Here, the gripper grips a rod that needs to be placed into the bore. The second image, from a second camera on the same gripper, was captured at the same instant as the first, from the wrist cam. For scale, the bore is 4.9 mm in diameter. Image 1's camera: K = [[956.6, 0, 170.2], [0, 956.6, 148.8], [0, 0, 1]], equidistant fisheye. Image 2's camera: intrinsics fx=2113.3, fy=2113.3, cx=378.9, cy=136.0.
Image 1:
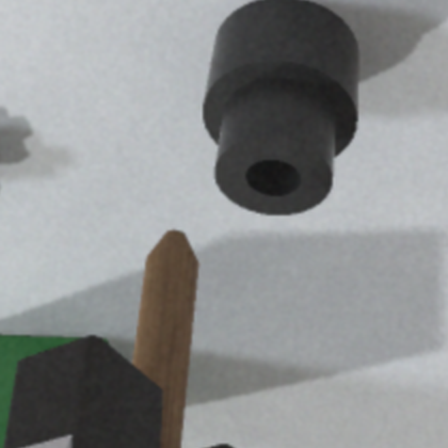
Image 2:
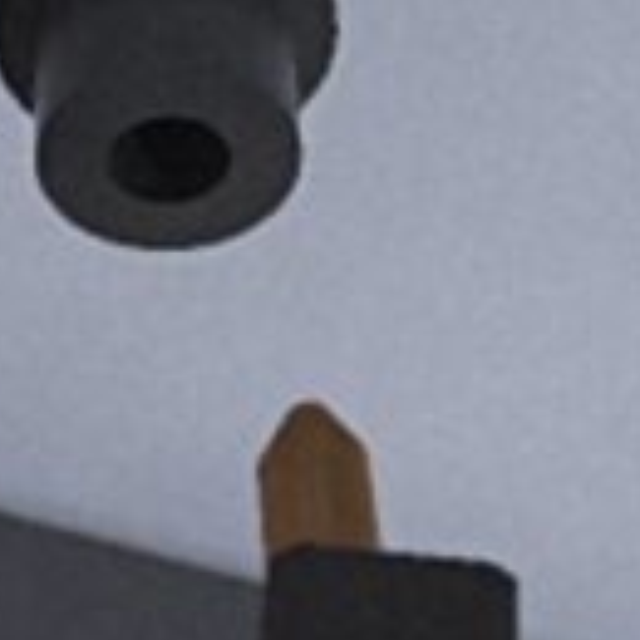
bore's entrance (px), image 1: (273, 178)
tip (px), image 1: (175, 235)
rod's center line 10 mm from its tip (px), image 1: (162, 346)
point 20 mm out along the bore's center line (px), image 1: (249, 380)
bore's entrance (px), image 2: (169, 161)
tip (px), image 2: (307, 417)
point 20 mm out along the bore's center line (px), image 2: (183, 598)
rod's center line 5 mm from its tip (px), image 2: (318, 516)
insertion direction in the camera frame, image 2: [-0.09, -0.70, 0.71]
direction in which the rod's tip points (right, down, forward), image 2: [-0.10, -0.62, 0.77]
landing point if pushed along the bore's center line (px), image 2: (293, 253)
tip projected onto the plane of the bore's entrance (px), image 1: (190, 157)
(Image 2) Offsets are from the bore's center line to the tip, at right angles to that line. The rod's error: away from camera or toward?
Away from the camera.
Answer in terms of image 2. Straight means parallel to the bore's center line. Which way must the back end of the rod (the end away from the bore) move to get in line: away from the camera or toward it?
Away from the camera
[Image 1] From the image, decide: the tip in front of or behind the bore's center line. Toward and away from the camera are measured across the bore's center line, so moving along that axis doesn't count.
in front
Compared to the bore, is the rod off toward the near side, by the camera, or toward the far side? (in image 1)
Toward the near side, 1.1 mm.
